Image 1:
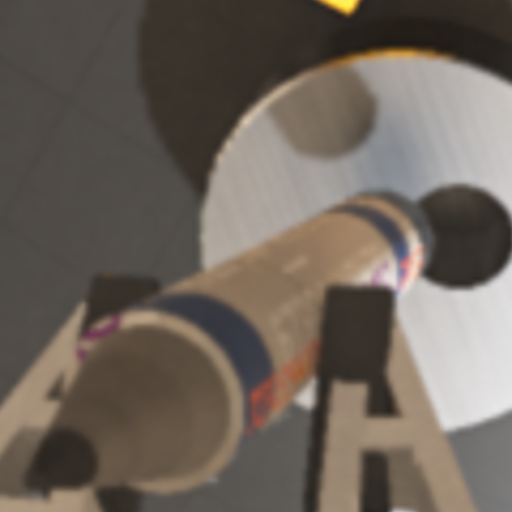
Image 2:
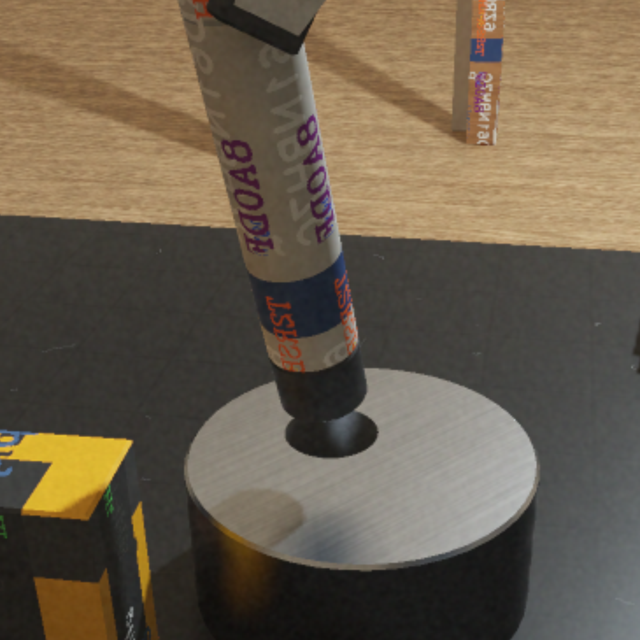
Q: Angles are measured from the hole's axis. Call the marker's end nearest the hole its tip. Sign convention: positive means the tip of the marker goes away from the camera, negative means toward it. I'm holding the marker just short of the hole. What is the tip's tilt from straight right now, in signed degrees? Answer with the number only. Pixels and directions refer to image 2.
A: 10

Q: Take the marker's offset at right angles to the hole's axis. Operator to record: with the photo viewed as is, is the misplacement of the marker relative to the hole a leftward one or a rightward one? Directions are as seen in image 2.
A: Leftward

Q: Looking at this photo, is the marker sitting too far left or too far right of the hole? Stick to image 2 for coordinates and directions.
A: It's sitting too far left.

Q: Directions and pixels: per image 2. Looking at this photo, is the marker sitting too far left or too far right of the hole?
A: It's sitting too far left.

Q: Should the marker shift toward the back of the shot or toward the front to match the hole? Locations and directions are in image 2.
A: Toward the back

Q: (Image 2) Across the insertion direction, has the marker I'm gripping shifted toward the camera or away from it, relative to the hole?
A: It has shifted toward the camera.

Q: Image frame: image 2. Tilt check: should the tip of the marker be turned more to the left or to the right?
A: left

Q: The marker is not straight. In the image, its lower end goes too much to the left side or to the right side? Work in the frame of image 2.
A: right

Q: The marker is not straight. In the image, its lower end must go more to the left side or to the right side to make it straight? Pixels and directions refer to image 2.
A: left
